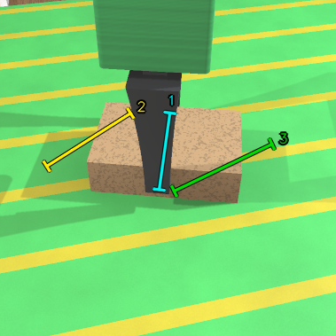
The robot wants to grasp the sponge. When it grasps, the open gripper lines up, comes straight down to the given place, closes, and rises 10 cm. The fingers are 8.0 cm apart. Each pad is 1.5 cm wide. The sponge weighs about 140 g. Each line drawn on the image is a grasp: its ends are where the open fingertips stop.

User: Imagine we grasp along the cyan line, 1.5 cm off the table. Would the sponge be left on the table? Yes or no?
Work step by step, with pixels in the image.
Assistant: Open fingertips: [159, 189] and [169, 112]
Way in: clear.
The fingers overlap it by 1.3 cm from their tips.
Width at the pads: 6.4 cm
Once gripped, the pads press on it head-on.
Weight: about 140 g
Center of mass: [168, 149], 0.2 cm horizontally from the middle of where it's gripped
The pads can hold that.
Answer: No
